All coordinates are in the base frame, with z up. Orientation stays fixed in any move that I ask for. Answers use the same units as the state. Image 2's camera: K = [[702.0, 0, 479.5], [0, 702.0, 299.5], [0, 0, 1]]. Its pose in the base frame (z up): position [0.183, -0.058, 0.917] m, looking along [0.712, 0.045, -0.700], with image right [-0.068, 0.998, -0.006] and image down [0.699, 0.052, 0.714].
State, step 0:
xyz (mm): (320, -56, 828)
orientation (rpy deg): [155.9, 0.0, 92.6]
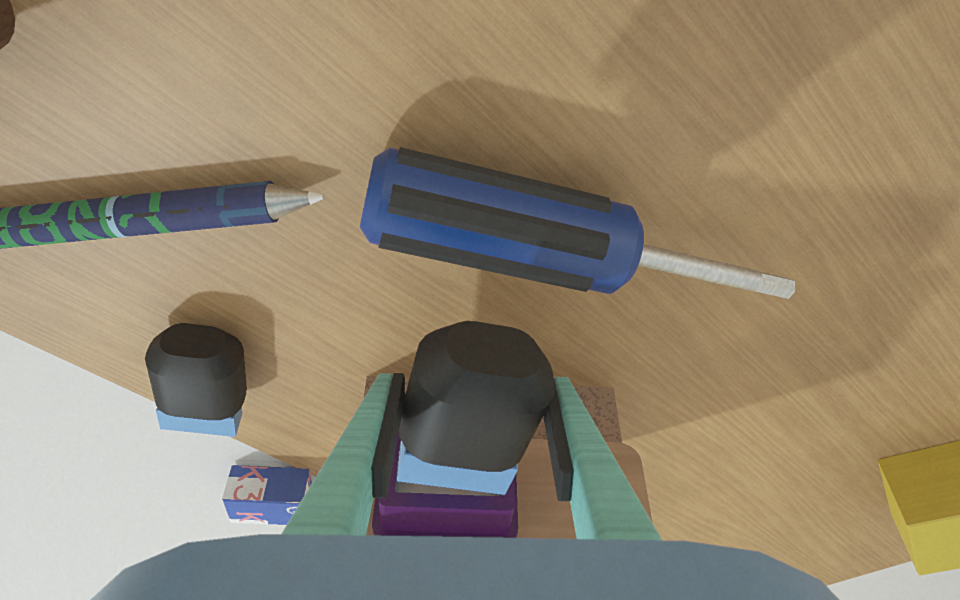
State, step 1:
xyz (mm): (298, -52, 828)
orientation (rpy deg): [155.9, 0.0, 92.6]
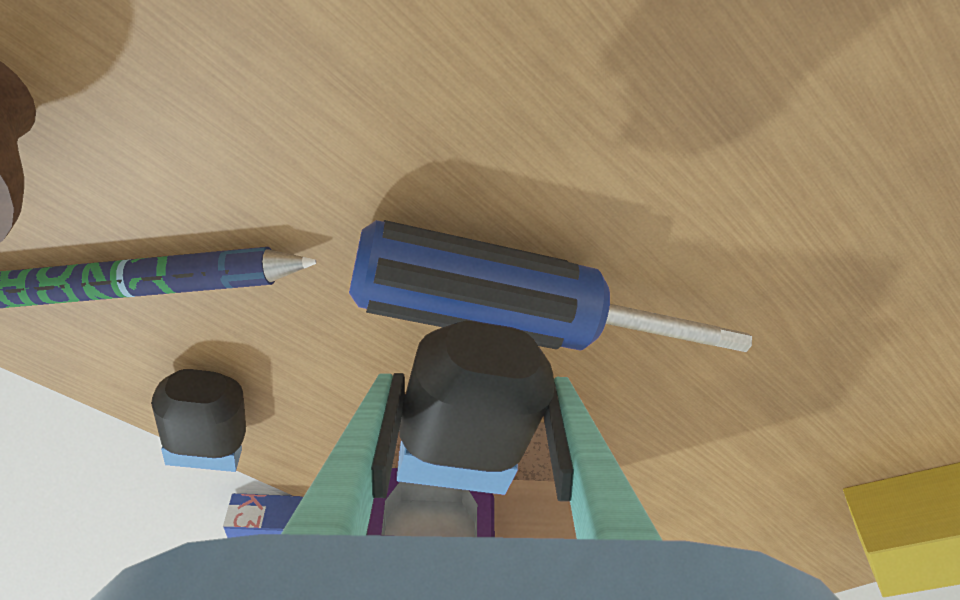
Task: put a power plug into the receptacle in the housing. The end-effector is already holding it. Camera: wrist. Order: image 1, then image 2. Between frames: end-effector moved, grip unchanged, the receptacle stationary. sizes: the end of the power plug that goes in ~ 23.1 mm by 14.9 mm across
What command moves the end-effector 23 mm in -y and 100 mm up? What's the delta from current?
(0, -23, 100)
